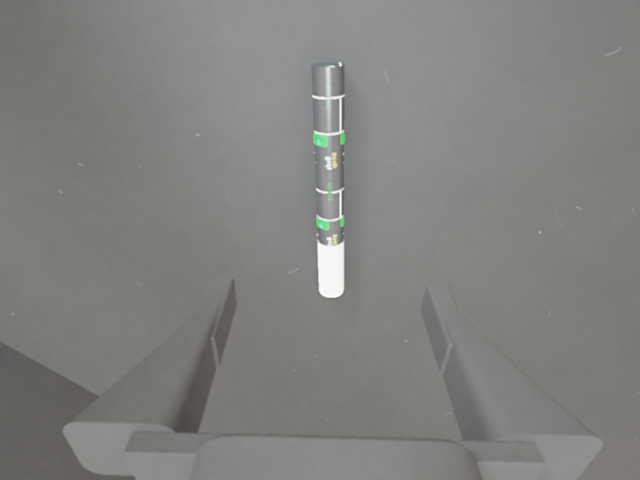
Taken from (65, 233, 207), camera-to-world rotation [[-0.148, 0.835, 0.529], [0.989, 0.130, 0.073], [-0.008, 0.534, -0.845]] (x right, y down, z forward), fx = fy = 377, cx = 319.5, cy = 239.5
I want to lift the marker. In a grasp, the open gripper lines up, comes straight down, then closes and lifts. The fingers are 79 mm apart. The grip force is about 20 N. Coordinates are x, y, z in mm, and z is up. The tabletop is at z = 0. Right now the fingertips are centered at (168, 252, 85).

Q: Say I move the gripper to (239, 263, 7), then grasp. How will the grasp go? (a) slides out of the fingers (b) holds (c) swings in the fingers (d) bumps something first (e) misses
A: e

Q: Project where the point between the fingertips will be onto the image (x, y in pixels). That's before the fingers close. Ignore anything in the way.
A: (327, 300)

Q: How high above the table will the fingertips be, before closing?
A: 7 mm

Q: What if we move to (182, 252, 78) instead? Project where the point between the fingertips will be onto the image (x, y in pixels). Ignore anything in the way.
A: (324, 308)

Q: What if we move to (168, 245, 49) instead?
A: (314, 245)

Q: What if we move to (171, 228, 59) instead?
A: (278, 257)

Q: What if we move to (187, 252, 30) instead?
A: (322, 257)
